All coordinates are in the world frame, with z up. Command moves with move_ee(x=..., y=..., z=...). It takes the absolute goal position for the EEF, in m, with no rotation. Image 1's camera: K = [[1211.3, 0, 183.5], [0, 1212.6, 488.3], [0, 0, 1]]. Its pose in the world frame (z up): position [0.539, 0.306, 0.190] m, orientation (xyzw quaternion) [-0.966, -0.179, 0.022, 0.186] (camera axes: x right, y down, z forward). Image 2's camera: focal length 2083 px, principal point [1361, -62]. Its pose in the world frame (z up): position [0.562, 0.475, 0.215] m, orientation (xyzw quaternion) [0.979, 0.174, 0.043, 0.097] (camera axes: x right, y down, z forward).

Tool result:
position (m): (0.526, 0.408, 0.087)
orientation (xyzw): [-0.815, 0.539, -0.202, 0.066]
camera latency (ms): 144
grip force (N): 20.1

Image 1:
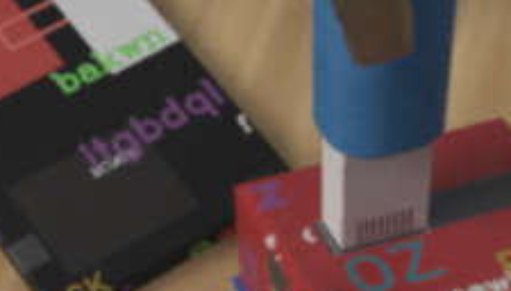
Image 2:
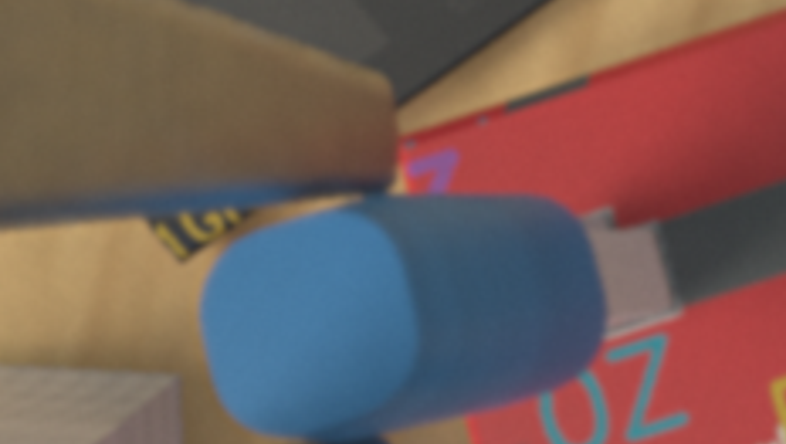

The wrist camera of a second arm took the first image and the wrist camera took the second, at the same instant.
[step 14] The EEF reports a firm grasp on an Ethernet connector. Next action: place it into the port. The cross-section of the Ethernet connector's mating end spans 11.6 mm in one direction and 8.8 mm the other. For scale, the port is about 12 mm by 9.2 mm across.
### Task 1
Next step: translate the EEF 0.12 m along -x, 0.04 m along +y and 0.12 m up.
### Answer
move_ee(x=0.406, y=0.448, z=0.207)

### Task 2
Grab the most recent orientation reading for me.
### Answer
[-0.815, 0.539, -0.202, 0.066]

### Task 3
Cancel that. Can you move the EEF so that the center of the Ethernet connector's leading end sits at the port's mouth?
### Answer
move_ee(x=0.526, y=0.408, z=0.087)
